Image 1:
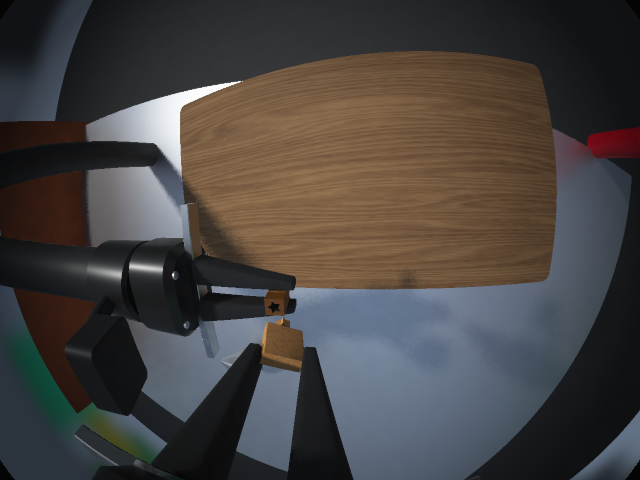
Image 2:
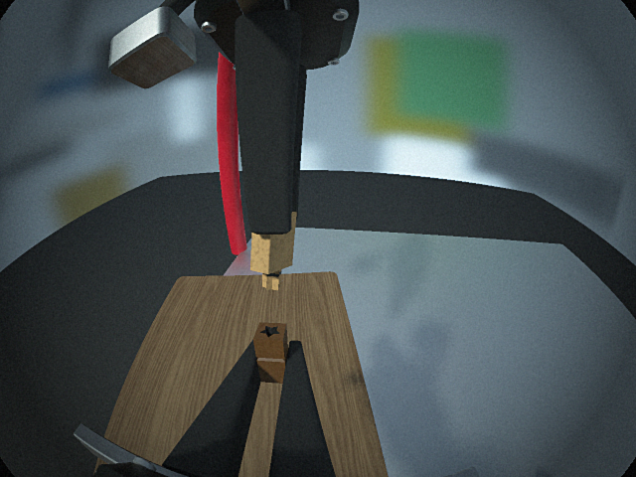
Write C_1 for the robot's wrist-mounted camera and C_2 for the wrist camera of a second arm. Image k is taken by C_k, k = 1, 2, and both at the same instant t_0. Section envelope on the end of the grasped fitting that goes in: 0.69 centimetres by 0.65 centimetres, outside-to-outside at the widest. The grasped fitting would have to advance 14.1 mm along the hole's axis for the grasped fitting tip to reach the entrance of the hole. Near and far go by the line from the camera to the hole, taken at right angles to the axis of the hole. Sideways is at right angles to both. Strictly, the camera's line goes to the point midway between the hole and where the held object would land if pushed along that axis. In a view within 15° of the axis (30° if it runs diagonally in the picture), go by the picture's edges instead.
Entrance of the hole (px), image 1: [274, 307]
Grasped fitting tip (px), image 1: [283, 322]
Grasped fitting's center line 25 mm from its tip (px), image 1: [282, 358]
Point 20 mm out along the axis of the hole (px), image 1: [266, 327]
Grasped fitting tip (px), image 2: [271, 287]
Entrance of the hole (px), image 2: [270, 331]
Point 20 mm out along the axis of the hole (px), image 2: [265, 281]
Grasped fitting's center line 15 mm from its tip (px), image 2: [273, 247]
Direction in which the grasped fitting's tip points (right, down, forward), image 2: [-0.09, 0.99, 0.11]
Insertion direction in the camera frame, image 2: [0.00, 0.97, 0.24]
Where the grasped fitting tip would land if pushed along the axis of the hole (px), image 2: [274, 320]
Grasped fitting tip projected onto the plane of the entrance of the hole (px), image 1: [287, 308]
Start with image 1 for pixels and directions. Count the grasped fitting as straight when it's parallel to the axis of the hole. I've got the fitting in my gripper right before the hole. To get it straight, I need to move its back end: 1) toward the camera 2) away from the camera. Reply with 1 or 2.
1
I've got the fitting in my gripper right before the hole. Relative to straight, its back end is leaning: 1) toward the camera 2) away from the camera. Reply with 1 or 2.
2
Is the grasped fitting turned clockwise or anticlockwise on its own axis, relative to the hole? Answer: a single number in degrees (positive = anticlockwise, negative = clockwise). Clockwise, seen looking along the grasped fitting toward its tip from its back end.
-21
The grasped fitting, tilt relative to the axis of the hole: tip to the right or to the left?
Left
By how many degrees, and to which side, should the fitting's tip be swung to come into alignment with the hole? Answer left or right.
9 degrees, right
